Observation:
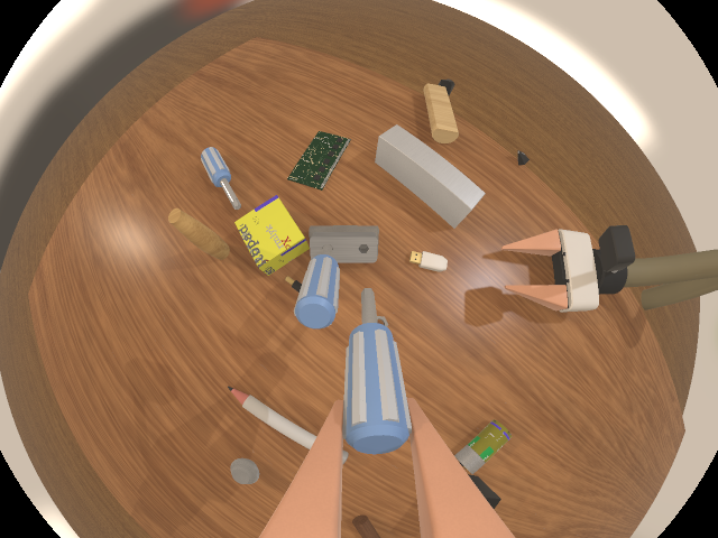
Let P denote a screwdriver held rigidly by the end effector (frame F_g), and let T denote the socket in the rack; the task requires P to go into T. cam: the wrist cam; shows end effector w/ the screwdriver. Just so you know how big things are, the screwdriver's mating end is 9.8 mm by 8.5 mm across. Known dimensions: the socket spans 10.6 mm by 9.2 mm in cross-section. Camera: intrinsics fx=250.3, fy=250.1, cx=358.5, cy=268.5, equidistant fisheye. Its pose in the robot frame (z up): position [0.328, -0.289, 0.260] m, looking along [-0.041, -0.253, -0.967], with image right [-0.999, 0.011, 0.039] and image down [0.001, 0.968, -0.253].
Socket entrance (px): [363, 249]
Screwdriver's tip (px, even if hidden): [367, 292]
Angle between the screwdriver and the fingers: 0°
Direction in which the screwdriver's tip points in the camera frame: [-0.01, -0.42, 0.91]
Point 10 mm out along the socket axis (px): [364, 252]
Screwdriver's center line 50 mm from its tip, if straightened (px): [373, 335]
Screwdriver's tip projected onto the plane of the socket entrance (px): [362, 256]
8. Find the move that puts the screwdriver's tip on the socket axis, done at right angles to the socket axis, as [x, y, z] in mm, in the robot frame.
[-0.7, -5.8, 5.1]
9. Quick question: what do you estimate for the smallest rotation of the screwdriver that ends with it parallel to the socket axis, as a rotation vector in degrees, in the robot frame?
[-1, -1, 1]
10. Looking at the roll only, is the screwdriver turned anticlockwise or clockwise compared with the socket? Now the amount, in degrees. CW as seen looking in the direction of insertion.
Can't tell exactly from this view: somewhere between 23° clockwise and 7° anticlockwise. I'd look again from closer, or from another side.
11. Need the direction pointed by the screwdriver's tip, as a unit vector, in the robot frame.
[-0.03, -0.64, -0.77]
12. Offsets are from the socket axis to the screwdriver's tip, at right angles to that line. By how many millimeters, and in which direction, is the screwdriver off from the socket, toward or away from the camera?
7.6 mm away from the camera
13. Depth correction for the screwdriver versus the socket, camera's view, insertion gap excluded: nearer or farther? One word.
nearer
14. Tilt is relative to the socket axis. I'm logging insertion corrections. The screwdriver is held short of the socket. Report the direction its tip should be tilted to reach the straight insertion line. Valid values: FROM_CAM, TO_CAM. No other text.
TO_CAM
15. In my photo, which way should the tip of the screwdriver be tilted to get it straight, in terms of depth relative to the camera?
Toward the camera
